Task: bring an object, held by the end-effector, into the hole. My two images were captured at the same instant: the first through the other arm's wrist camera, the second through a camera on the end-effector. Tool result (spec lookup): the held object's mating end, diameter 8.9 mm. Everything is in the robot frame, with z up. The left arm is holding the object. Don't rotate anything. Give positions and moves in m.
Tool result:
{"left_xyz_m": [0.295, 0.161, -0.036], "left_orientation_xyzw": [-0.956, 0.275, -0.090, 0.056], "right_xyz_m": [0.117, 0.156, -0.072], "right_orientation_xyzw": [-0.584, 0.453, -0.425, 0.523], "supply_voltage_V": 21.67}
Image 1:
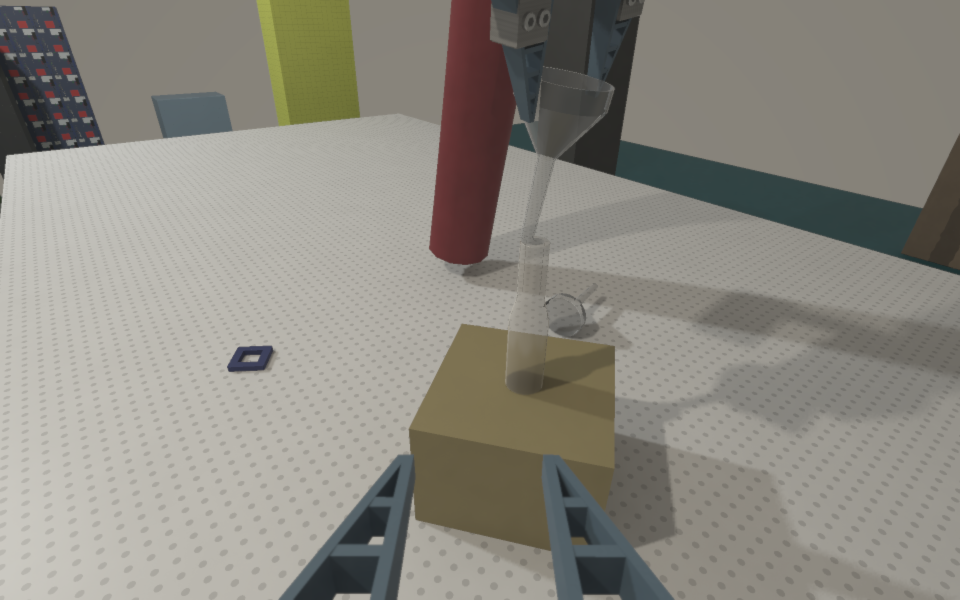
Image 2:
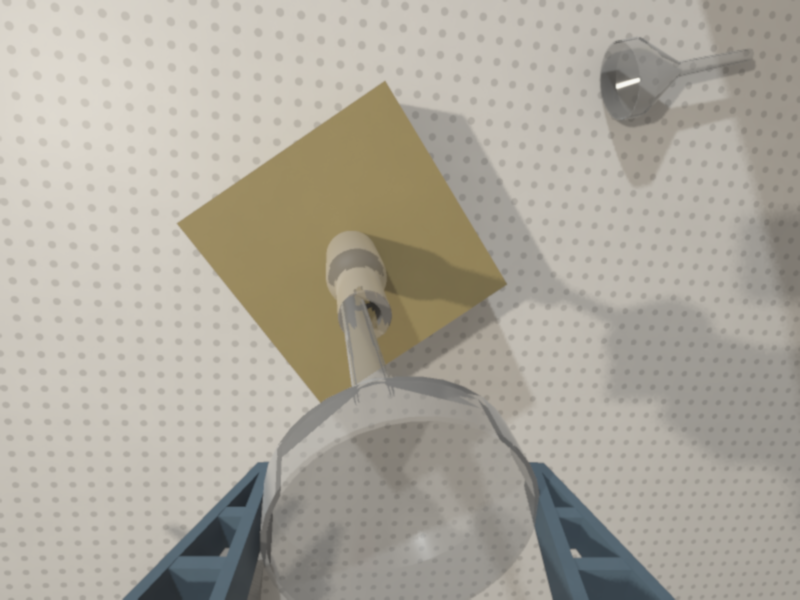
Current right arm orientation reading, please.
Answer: [-0.584, 0.453, -0.425, 0.523]
